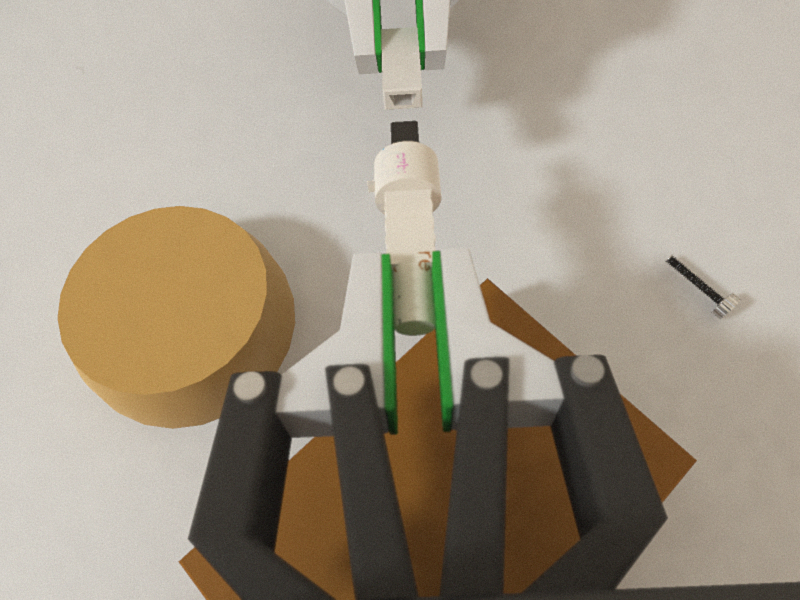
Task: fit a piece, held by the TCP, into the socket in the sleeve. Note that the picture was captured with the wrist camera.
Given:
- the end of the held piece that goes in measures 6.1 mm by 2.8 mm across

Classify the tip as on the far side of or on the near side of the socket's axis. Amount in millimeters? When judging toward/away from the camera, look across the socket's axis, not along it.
0 mm

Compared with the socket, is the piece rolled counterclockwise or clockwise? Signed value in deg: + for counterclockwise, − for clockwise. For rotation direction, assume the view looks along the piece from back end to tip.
0.0

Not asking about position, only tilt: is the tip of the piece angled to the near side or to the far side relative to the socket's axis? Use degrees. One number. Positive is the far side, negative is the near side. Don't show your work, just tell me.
0.0

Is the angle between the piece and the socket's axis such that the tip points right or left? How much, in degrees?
0.0°
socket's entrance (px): x=402, y=99
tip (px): x=404, y=125
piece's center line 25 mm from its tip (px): x=408, y=209
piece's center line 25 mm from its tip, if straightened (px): x=408, y=209
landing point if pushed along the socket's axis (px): x=402, y=99
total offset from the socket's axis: 0 mm
